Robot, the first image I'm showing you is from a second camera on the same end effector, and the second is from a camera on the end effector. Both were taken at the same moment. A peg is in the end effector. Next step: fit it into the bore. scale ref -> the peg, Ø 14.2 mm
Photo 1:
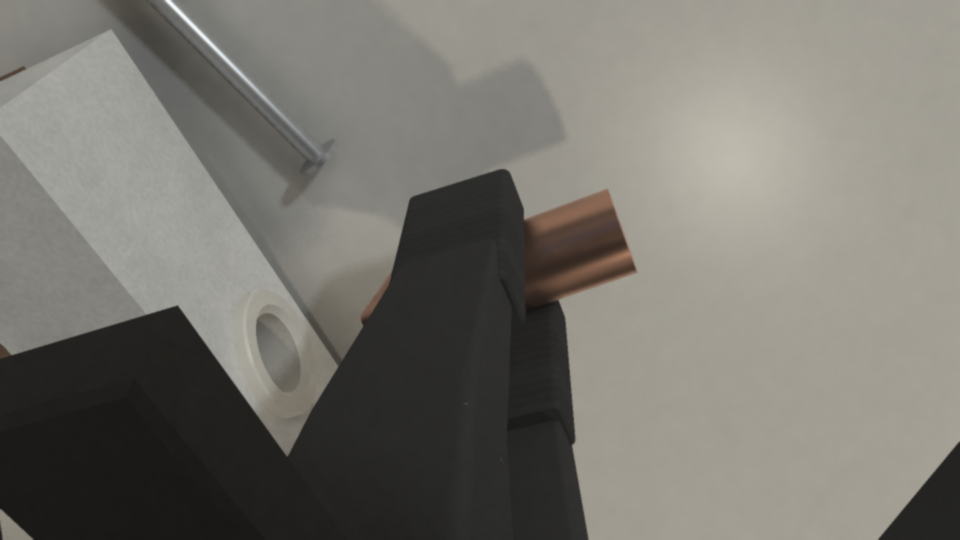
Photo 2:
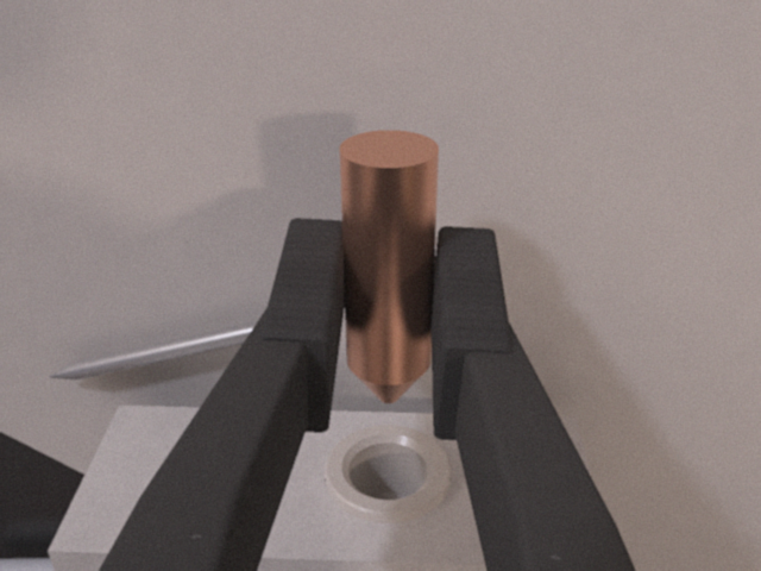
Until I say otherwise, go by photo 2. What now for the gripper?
It's lined up and straight, so push it straight in.
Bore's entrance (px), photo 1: [284, 350]
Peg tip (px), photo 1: [365, 322]
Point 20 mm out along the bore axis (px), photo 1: [386, 314]
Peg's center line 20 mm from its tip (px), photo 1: [472, 283]
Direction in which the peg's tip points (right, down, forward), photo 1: [-0.92, 0.33, 0.21]
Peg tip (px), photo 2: [388, 397]
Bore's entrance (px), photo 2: [388, 465]
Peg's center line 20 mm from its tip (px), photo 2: [388, 300]
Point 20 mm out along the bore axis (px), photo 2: [388, 378]
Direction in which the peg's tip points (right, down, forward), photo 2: [0.00, 0.85, 0.52]
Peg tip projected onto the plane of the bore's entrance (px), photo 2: [388, 465]
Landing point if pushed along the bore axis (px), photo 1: [284, 350]
